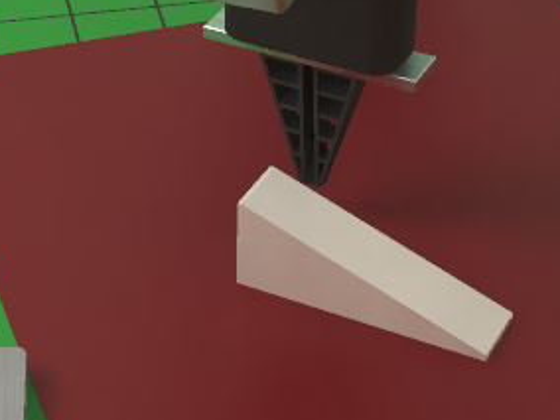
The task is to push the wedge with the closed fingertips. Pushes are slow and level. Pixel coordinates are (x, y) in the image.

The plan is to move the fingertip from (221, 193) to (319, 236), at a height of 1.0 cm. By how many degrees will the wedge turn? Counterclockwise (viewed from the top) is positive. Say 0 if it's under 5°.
0
